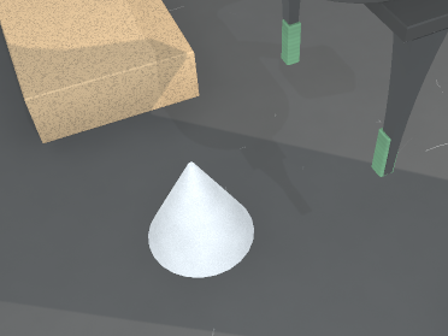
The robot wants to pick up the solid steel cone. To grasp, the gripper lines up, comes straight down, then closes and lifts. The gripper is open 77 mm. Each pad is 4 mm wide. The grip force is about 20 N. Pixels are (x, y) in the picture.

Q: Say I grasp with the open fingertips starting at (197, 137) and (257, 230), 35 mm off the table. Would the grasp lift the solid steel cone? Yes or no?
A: No
